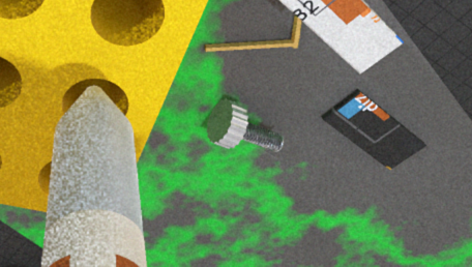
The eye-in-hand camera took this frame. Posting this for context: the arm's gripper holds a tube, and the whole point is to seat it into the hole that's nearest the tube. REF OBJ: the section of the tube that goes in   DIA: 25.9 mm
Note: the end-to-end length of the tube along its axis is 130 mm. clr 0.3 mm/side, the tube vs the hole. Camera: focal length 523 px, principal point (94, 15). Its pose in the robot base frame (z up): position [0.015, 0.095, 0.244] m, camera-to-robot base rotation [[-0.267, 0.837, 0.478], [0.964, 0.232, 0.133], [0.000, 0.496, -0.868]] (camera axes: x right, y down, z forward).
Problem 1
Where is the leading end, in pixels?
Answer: (93, 92)
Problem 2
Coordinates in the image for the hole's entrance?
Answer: (95, 105)
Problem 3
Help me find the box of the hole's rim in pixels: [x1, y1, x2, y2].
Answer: [61, 78, 128, 130]
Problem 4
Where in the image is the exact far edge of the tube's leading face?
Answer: (93, 99)
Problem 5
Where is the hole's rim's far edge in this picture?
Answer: (95, 130)
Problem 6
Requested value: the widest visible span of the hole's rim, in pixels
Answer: 67 px
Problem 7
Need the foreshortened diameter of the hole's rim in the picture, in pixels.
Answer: 52 px
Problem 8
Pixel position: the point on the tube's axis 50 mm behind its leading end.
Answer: (93, 200)
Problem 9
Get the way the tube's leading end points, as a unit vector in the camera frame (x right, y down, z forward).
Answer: [0.00, -0.48, 0.88]
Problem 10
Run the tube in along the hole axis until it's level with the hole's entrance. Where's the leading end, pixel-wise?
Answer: (93, 78)
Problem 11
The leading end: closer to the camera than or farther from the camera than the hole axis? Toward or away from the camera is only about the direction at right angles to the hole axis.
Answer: closer
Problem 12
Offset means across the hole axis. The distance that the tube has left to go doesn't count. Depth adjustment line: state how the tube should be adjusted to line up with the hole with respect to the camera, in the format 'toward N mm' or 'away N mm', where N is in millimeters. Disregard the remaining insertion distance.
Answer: away 13 mm
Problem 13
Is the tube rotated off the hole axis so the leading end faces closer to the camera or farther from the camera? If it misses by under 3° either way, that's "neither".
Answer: neither
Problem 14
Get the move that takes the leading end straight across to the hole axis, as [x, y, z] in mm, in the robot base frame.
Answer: [12.4, 4.0, 0.0]
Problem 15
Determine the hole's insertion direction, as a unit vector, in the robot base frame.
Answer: [0.00, 0.00, -1.00]
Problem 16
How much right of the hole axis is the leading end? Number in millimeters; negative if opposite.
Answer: 0
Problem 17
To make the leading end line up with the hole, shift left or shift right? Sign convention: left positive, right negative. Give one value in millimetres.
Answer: 0
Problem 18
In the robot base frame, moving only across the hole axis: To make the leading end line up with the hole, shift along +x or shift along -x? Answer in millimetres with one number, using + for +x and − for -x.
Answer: 12
